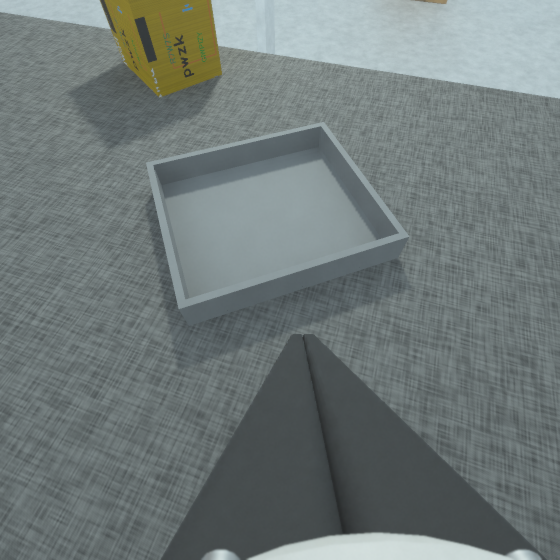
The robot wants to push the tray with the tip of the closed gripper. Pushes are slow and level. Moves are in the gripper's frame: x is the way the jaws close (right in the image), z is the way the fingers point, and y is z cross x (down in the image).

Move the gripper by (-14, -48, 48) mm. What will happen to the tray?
It slides along with almost no turn.

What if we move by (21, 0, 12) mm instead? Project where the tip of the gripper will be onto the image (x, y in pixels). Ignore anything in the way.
(342, 329)
